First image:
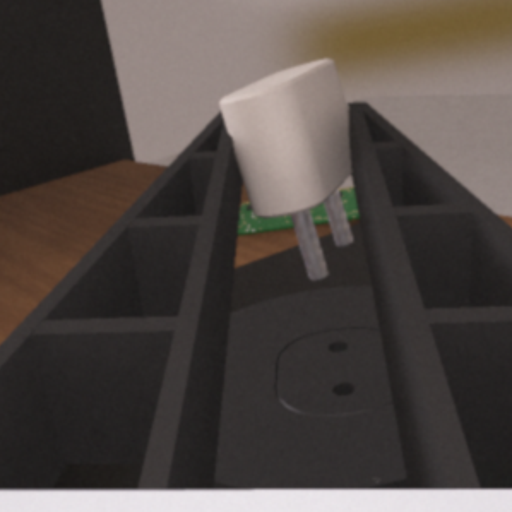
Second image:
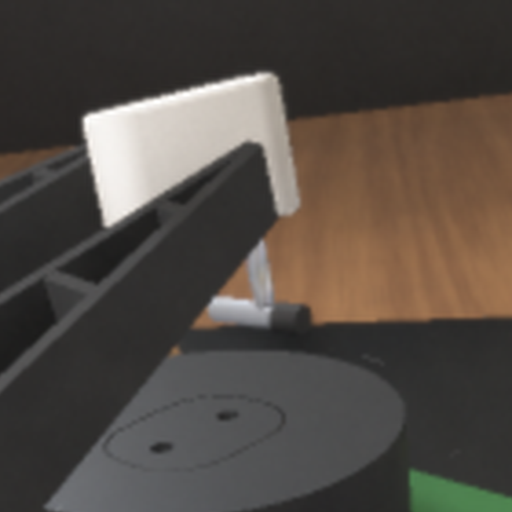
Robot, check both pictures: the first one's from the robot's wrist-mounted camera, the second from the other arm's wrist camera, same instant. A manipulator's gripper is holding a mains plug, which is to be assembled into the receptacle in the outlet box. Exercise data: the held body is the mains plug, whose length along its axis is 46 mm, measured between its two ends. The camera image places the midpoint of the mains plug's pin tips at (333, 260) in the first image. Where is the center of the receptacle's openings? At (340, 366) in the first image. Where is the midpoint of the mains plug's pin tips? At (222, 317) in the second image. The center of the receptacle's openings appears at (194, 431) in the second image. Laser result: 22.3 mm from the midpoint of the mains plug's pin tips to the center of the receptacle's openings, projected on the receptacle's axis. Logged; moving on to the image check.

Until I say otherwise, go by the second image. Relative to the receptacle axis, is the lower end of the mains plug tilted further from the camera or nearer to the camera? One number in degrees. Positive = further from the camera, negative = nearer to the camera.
-5
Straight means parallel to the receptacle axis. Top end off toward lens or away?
away
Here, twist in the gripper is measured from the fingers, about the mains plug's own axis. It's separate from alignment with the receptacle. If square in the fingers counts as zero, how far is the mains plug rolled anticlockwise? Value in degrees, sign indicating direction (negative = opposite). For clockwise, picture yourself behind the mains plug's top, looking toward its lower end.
-23
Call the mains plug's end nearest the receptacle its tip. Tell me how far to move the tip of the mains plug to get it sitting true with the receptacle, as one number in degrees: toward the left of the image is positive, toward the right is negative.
4°
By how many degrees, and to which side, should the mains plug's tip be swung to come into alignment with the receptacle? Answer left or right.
4 degrees, left
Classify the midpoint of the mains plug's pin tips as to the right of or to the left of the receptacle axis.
right
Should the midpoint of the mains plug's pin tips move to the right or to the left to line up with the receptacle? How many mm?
8.5 mm left
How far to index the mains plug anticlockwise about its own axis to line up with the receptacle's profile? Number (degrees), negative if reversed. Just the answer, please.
23
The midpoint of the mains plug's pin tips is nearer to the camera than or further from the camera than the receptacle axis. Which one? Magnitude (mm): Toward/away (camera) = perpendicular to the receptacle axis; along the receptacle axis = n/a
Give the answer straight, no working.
4.6 mm further
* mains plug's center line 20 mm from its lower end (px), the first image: (309, 181)
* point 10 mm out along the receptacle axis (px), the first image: (333, 326)
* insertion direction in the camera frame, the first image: [0.18, 0.97, 0.16]
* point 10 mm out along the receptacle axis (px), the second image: (189, 386)
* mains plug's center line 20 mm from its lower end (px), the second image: (204, 222)
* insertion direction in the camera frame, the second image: [0.16, 0.93, 0.33]
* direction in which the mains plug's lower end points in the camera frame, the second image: [0.22, 0.95, 0.23]
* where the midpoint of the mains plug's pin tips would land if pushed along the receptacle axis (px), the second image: (234, 417)
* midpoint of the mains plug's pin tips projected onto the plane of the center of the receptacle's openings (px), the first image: (347, 345)
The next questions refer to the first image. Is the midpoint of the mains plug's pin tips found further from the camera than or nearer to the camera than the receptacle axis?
further
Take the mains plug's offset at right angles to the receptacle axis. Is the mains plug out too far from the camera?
Yes
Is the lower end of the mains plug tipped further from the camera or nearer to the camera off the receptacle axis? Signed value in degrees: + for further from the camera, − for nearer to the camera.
-1
